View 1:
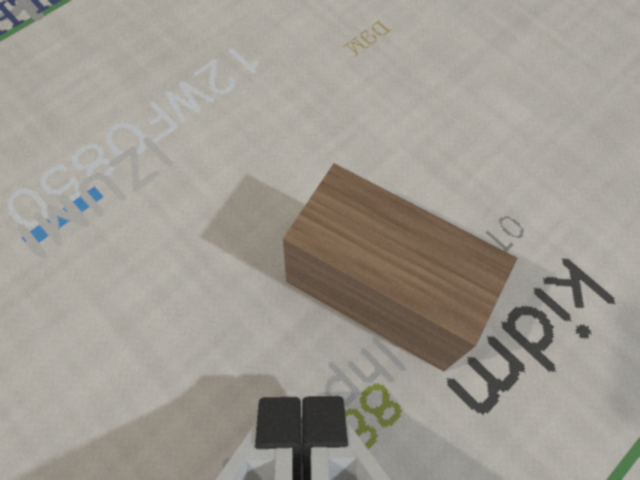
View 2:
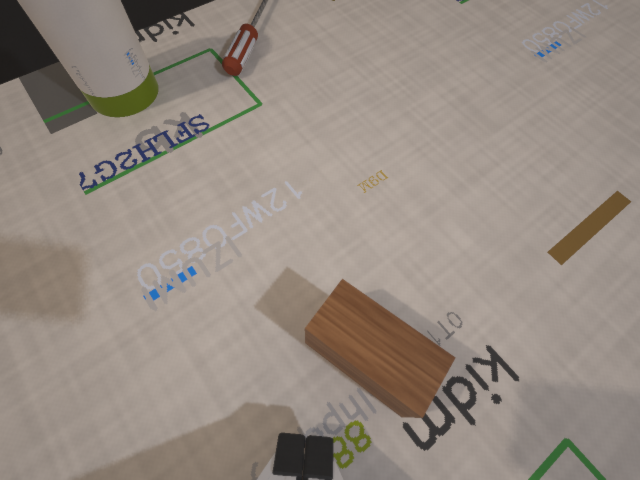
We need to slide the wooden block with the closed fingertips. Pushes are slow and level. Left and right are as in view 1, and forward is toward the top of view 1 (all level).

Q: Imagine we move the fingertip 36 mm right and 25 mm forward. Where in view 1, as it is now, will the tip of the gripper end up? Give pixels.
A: (444, 327)

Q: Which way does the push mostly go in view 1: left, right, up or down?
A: right

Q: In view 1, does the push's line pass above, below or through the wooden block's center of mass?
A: Below it

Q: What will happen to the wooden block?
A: It slides, and turns counterclockwise by about 25° (seen from above).
